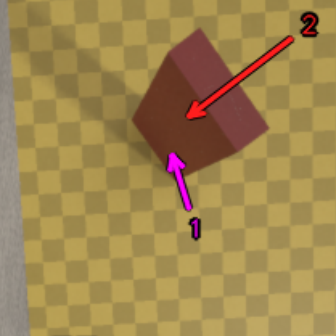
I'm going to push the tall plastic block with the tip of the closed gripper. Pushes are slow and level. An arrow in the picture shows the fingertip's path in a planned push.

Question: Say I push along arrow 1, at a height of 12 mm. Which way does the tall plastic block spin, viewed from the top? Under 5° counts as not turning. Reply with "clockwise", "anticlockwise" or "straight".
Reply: straight
